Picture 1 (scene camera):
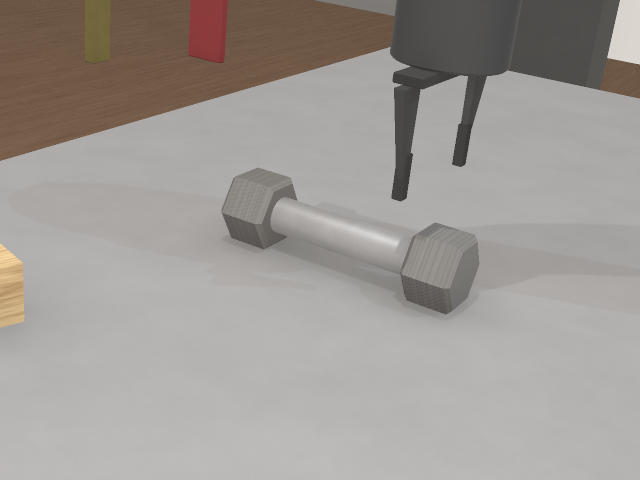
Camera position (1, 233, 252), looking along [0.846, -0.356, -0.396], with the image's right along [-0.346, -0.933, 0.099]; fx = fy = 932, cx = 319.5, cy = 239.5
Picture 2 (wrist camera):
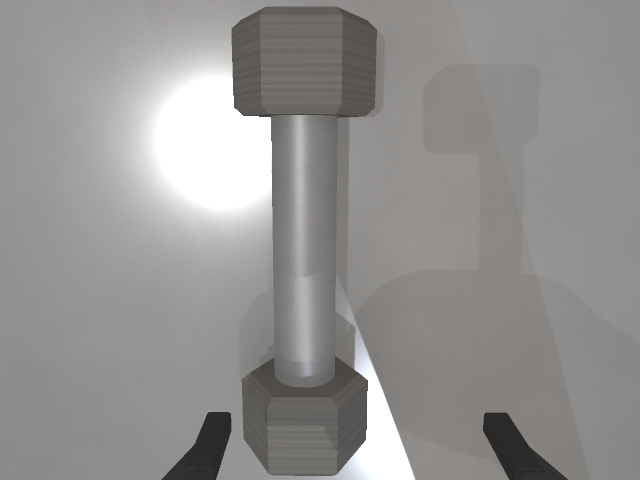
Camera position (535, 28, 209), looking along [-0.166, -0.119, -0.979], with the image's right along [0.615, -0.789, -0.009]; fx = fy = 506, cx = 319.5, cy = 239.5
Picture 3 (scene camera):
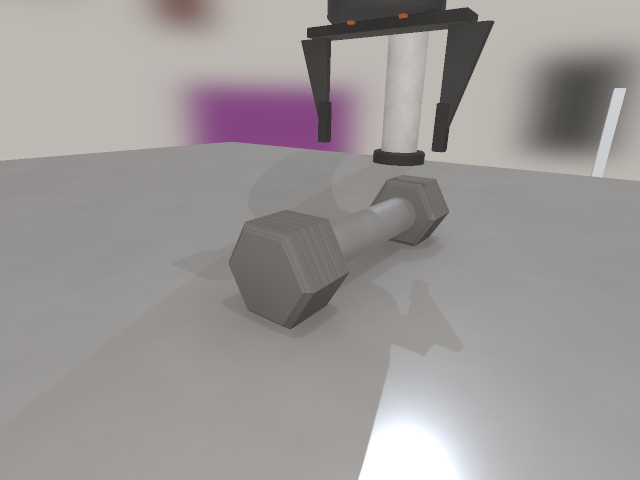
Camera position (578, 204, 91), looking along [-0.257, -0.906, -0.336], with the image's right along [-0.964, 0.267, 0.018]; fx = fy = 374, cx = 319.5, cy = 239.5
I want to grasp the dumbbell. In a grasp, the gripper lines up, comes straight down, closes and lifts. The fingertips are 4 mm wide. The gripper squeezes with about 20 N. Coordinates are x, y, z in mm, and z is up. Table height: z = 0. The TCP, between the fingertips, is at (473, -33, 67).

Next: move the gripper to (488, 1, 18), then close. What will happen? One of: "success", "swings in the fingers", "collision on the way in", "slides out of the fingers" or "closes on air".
success

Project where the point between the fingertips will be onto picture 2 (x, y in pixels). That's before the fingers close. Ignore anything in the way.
(304, 275)
